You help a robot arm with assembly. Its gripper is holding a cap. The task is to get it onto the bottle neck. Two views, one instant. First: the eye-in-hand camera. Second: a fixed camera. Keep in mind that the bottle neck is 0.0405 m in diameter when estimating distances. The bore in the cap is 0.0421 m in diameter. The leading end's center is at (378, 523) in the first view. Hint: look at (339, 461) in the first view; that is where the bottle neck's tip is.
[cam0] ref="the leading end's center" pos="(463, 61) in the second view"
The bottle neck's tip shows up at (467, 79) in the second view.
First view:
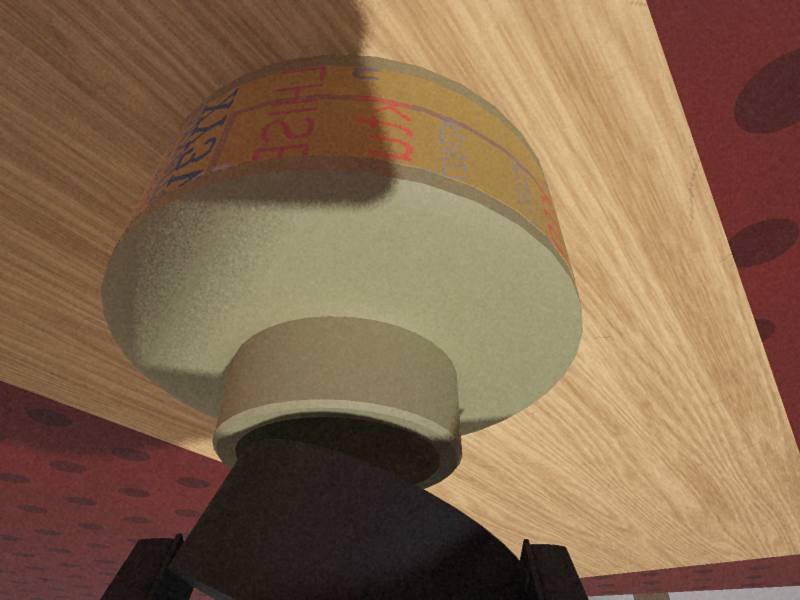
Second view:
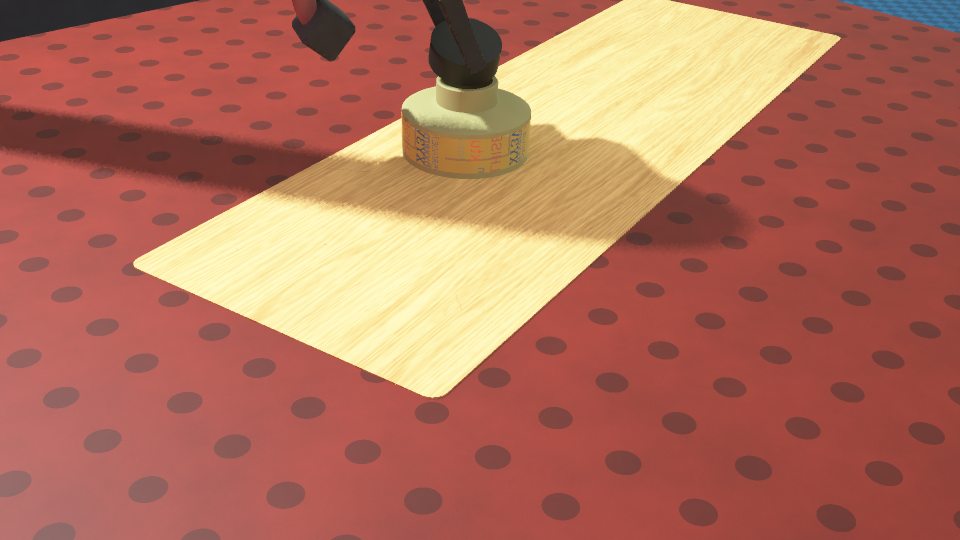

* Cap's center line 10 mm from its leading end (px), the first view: (348, 593)
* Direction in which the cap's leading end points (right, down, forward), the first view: [0.39, -0.70, 0.60]
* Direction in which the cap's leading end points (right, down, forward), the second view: [-0.14, 0.60, 0.79]
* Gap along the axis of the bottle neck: 9.6 mm
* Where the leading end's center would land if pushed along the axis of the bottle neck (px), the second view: (462, 76)
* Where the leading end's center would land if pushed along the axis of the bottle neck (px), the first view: (380, 460)

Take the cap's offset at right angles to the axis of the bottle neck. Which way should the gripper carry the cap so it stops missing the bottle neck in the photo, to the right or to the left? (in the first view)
It should carry it to the left.

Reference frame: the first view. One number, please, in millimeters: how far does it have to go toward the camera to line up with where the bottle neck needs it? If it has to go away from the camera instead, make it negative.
-1.3 mm

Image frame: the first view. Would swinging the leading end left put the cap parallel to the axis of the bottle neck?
Yes

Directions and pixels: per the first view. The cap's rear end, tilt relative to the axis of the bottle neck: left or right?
Left

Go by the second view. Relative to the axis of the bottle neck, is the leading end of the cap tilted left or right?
Left
